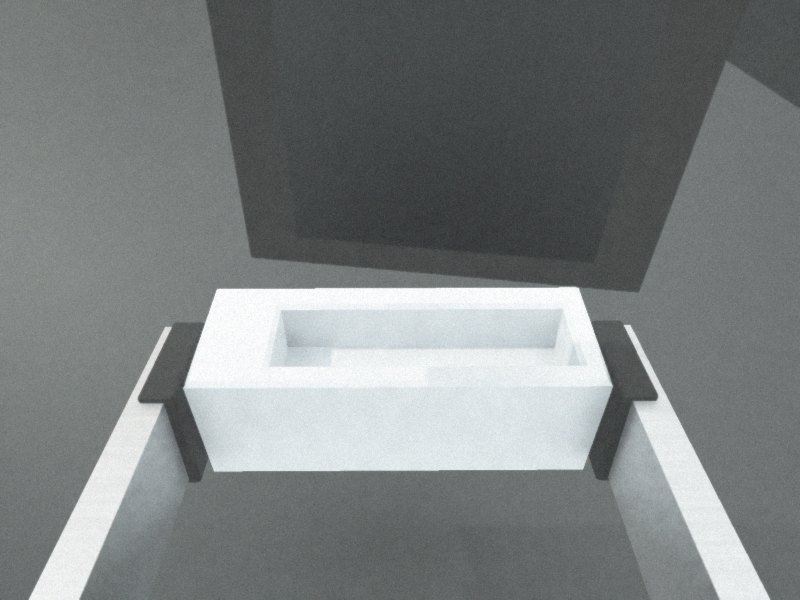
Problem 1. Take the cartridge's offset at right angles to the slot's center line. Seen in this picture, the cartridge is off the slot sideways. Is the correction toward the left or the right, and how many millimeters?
Toward the left, 3 mm
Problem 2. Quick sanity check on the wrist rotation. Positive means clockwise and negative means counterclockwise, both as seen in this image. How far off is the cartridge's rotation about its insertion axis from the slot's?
7°
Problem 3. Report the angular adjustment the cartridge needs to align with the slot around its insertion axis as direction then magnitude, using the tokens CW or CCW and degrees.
CCW 7
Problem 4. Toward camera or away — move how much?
8 mm away from the camera.
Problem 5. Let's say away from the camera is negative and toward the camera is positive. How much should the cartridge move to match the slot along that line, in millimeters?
-8 mm
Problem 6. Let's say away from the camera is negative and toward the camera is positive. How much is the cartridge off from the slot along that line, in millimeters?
+8 mm
